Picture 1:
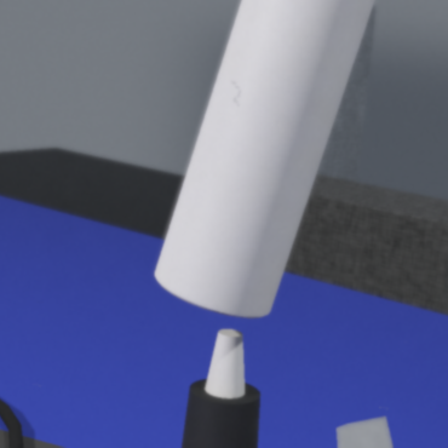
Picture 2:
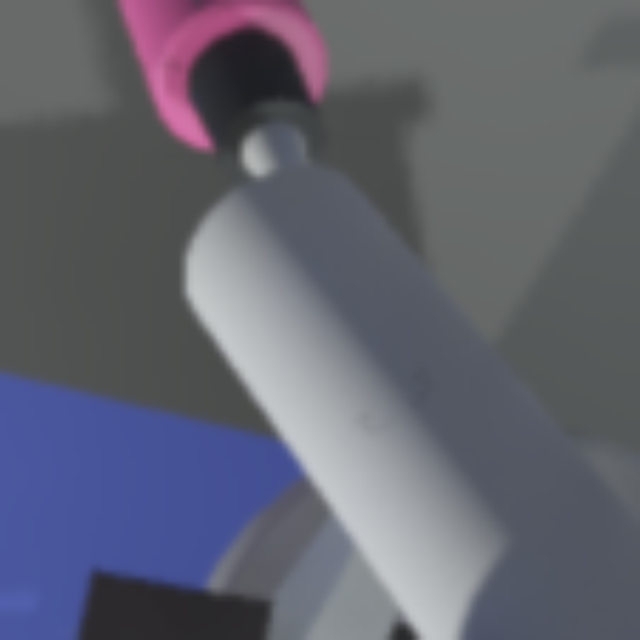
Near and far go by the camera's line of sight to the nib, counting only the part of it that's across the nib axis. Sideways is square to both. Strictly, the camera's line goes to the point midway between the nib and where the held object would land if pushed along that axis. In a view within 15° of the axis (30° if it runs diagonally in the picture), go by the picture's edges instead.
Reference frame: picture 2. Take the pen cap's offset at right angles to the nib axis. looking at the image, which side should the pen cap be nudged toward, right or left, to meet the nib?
right
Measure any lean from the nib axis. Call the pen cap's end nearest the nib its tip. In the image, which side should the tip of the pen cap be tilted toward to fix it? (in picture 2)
Right
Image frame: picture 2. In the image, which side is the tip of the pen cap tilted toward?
Left
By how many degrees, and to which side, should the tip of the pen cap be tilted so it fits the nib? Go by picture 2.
11° to the right
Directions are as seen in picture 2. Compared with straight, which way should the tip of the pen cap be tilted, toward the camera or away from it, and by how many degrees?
Away from the camera, 6°
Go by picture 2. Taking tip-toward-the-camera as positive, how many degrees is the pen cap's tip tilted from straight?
6 degrees
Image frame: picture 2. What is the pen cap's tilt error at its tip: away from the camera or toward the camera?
The tip is off by 6° toward the camera.
